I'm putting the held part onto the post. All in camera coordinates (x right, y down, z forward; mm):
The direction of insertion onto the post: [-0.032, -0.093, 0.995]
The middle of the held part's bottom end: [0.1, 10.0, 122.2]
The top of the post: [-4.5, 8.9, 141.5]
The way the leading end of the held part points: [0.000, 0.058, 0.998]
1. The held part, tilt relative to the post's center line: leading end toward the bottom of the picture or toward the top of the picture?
Down

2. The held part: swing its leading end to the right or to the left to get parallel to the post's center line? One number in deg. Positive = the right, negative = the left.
-2

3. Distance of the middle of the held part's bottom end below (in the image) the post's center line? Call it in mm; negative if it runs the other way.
-0.7

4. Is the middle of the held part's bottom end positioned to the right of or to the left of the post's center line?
Right
